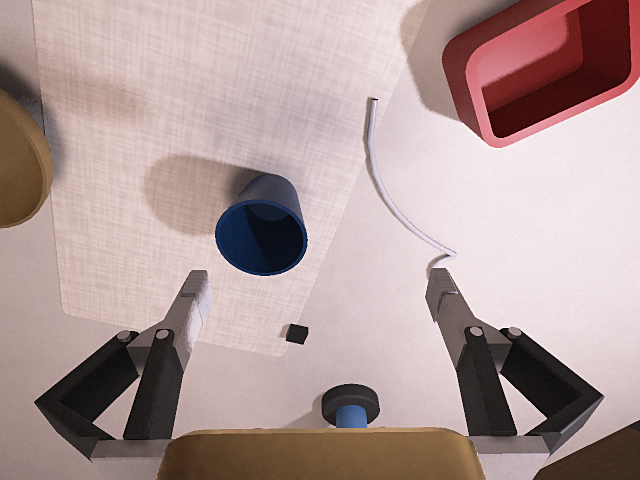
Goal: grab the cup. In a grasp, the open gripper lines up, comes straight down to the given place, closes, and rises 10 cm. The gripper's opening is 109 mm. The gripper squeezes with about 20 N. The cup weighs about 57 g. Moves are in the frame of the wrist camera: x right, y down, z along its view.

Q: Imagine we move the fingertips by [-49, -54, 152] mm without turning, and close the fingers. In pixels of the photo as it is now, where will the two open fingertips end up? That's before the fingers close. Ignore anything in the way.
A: [207, 205] and [325, 204]

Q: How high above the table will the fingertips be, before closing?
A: 37 mm

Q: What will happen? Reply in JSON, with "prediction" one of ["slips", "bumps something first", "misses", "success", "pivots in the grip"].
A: {"prediction": "success"}

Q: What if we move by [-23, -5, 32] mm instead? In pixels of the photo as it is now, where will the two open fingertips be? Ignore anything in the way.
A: [188, 270] and [373, 268]

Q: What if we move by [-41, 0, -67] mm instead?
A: [19, 311] and [361, 308]

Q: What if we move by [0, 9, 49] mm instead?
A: [233, 289] and [404, 288]

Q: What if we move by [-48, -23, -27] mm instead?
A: [78, 238] and [333, 236]

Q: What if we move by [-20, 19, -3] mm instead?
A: [168, 324] and [389, 322]

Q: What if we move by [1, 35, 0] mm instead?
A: [212, 354] and [429, 352]

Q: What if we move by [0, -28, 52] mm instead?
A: [234, 231] and [403, 230]

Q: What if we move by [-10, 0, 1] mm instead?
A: [191, 284] and [406, 282]
